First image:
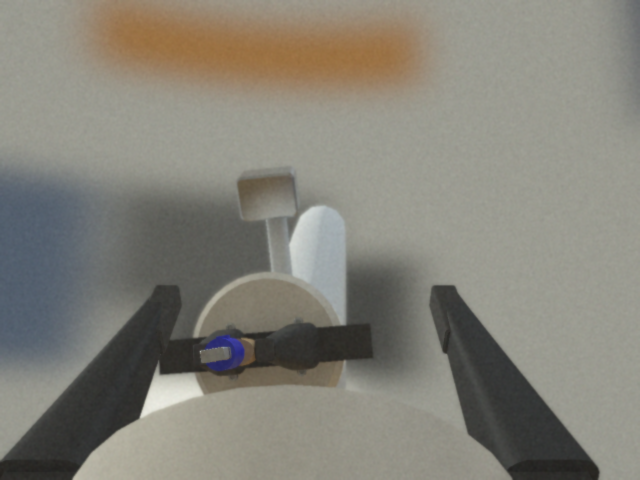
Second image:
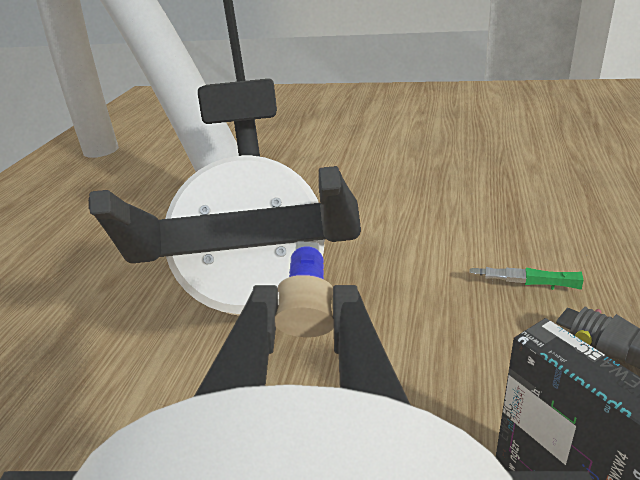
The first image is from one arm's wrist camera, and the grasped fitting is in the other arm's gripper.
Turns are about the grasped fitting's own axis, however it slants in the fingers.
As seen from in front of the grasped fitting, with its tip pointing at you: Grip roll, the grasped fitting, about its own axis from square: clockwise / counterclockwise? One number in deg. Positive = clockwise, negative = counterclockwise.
-4.9

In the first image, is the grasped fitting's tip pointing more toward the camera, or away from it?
Toward

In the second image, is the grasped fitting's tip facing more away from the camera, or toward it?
Away

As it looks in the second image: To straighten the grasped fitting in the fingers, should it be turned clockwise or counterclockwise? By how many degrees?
Counterclockwise, 4.9 degrees
